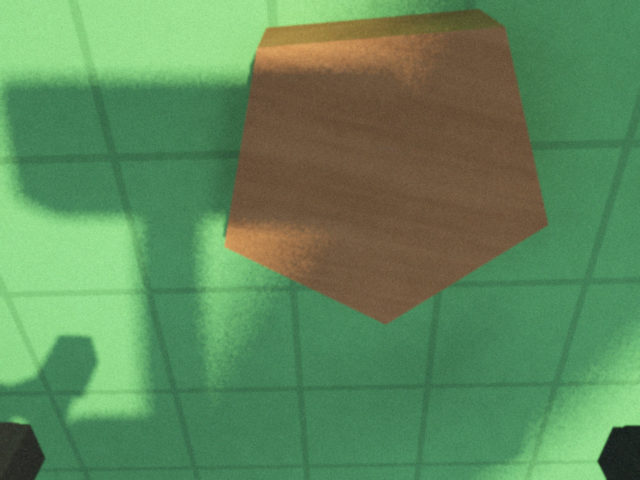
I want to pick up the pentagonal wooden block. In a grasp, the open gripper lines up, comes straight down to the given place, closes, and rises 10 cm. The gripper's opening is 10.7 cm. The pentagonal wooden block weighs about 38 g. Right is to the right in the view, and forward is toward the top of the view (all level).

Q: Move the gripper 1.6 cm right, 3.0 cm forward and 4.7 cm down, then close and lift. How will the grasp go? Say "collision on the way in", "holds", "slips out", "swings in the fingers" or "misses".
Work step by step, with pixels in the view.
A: Open fingertips: (160, 186) and (617, 188)
Their height above the table: 0.7 cm
Way in: clear.
The fingers overlap it by 1.2 cm from their tips.
Width at the pads: 6.9 cm
Once gripped, the pads press on it about 5° from head-on.
Weight: about 38 g
Center of mass: (379, 170), 0.6 cm horizontally from the middle of where it's gripped
The pads can hold that.
Answer: holds

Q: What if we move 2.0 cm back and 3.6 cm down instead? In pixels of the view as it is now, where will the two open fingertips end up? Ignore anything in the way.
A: (121, 372) and (521, 374)

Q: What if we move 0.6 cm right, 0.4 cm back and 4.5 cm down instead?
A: (141, 303) and (545, 305)

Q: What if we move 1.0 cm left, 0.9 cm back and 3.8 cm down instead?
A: (75, 336) and (487, 338)

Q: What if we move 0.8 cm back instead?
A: (51, 466) and (591, 469)
